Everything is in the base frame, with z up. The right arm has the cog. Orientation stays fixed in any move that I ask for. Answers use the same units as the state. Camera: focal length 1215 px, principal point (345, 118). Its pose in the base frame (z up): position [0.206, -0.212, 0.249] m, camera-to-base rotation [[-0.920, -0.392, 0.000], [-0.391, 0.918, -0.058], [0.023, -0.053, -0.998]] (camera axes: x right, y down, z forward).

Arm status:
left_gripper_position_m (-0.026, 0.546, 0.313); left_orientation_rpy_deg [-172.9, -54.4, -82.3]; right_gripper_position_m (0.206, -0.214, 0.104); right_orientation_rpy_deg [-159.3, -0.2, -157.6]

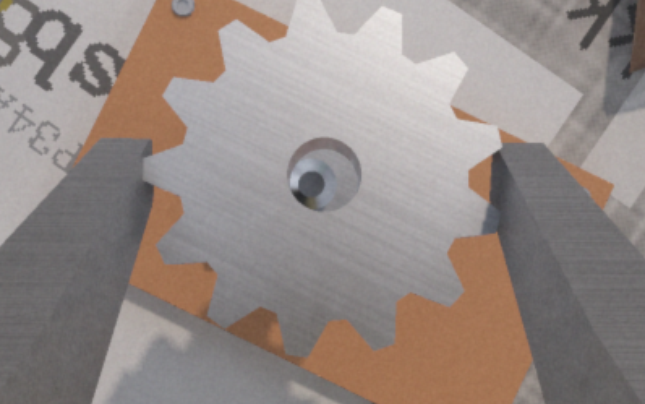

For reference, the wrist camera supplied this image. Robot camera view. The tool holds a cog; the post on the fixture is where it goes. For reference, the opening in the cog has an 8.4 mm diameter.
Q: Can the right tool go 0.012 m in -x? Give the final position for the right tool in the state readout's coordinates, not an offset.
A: (0.194, -0.214, 0.104)

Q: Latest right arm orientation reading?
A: [-159.3, -0.2, -157.6]

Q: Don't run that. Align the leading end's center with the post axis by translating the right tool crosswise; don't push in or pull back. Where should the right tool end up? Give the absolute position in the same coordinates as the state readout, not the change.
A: (0.208, -0.213, 0.104)
